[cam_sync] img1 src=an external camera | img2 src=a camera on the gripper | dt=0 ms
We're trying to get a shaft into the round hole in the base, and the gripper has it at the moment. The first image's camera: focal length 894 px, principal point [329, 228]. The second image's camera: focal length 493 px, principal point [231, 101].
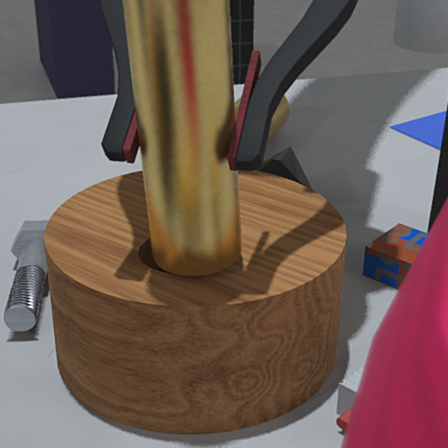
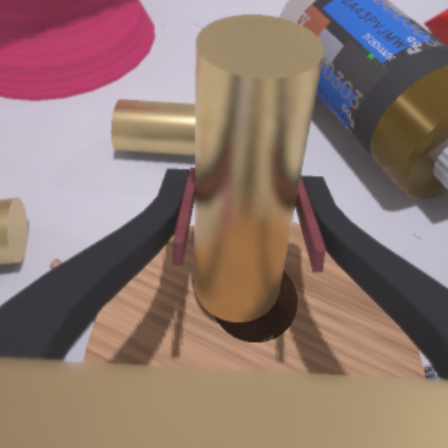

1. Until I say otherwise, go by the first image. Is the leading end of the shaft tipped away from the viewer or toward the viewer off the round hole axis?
Away
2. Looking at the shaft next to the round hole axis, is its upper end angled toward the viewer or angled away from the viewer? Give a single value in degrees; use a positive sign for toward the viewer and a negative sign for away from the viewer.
4.8
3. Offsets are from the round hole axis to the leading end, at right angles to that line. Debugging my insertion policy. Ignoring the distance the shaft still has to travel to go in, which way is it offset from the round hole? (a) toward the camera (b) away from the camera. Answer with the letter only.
a
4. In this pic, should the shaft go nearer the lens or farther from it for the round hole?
Farther
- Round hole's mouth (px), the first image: [183, 251]
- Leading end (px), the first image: [197, 249]
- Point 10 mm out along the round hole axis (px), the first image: [182, 219]
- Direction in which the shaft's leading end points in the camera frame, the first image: [-0.01, 0.84, 0.55]
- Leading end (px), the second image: [237, 281]
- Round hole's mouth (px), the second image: [254, 297]
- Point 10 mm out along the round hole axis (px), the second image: [255, 280]
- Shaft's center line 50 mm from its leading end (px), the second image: [249, 149]
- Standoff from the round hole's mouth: 2.9 mm
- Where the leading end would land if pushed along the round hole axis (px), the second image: [236, 286]
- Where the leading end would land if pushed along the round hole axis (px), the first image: [197, 258]
